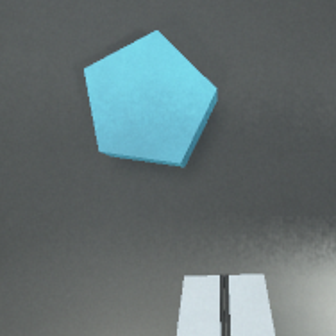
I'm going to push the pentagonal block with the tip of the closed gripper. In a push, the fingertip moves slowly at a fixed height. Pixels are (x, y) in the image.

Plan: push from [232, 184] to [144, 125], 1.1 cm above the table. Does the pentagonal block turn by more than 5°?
Yes
